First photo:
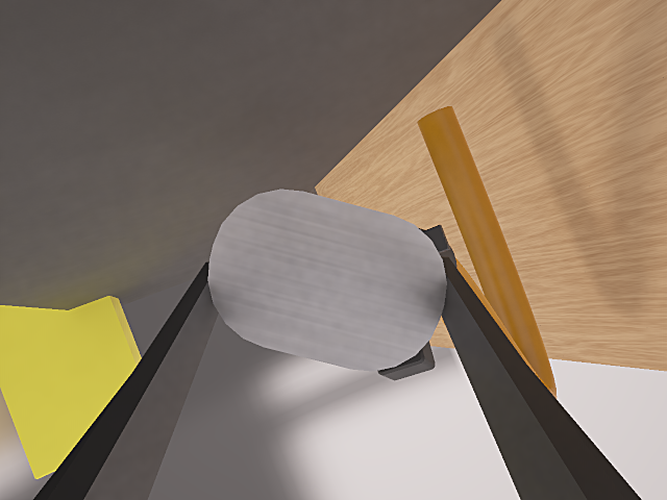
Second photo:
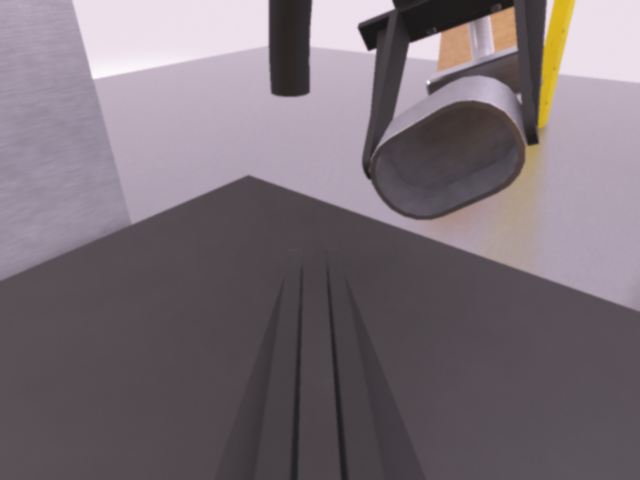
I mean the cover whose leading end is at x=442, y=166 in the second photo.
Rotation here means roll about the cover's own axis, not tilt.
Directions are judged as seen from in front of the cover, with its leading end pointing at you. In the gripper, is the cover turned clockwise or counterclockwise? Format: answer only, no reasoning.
counterclockwise
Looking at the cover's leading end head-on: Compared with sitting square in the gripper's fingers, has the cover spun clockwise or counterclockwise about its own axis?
counterclockwise
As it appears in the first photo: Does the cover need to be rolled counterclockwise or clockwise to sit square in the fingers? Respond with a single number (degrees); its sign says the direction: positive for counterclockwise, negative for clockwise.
16.0
